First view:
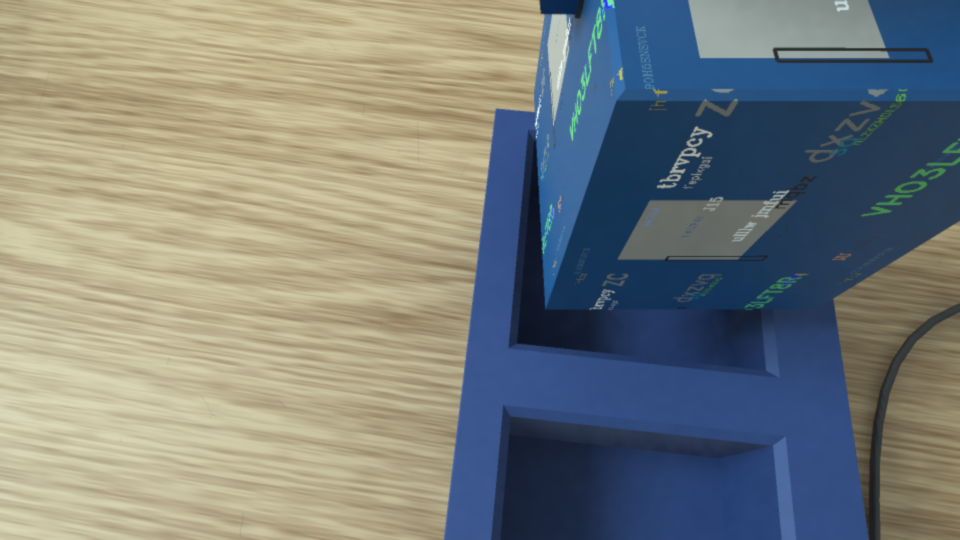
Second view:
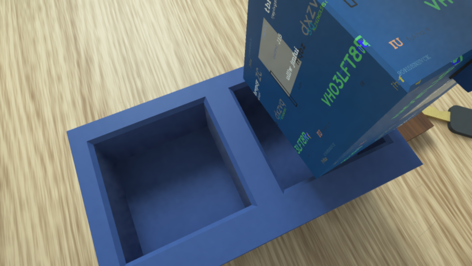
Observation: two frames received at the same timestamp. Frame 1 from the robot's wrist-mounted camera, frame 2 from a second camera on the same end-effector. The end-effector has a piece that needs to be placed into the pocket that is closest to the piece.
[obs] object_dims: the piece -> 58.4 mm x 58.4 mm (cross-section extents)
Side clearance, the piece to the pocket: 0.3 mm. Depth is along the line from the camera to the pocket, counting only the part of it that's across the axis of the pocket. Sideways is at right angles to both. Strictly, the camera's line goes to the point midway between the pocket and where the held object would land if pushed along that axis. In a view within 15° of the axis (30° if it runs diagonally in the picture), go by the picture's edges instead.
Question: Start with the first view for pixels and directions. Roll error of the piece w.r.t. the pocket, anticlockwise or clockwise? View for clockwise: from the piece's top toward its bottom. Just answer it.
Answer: Anticlockwise
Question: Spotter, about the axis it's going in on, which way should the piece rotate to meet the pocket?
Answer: Clockwise
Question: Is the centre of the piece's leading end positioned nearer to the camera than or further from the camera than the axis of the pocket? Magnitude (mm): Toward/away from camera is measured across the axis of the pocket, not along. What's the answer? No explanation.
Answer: Further, 5.7 mm
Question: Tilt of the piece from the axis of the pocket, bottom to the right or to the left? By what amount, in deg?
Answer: Right, 0.3°
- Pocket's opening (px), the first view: (642, 242)
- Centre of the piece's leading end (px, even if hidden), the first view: (662, 193)
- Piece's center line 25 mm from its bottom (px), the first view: (700, 127)
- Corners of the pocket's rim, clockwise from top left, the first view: (534, 136), (750, 157), (770, 368), (517, 341)
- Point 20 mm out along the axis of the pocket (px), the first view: (667, 202)
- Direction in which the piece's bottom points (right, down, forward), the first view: [-0.01, 0.40, 0.92]
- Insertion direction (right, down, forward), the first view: [-0.01, 0.40, 0.92]
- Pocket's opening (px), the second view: (307, 114)
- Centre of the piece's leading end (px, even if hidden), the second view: (326, 97)
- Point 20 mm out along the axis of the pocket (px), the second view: (318, 93)
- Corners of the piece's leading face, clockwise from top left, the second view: (245, 79), (335, 34), (412, 115), (316, 176)
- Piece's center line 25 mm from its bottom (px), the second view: (346, 64)
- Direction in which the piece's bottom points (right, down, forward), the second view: [-0.02, 0.41, 0.91]
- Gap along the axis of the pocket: 14.0 mm
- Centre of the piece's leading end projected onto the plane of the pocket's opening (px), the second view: (318, 111)
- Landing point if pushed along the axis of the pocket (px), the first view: (645, 221)
